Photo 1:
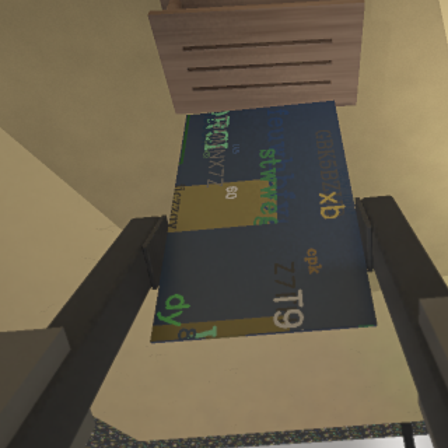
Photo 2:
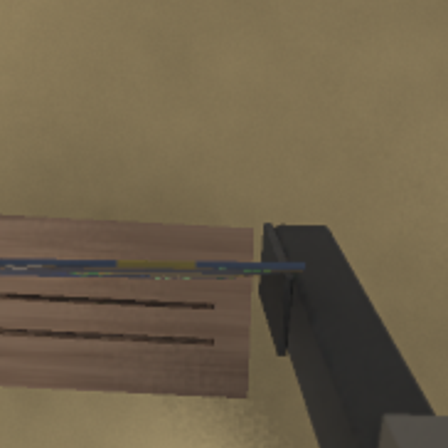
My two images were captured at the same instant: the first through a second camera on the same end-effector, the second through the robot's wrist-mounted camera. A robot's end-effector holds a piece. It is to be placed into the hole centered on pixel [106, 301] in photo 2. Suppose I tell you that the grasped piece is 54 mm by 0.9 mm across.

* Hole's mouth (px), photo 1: [258, 66]
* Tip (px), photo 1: [260, 108]
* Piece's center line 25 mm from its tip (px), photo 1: [260, 156]
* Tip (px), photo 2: [106, 275]
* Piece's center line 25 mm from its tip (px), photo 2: [102, 273]
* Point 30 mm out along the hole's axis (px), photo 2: [106, 306]
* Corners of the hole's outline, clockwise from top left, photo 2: [1, 293], [211, 304], [210, 309], [1, 298]
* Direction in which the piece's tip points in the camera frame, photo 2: [0.01, 0.11, 0.99]
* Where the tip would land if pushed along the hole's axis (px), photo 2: [106, 275]
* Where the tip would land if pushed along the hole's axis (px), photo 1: [261, 81]
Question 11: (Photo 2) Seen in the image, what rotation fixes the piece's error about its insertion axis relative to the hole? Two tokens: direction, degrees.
clockwise 2
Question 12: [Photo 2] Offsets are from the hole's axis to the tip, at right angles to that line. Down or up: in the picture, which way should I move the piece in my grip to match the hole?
down
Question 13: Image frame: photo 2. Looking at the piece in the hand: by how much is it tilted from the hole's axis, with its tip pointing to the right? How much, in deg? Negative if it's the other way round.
2
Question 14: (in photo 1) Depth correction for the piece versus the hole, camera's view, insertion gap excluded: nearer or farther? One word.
nearer
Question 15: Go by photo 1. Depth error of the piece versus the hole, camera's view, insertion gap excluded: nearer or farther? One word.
farther
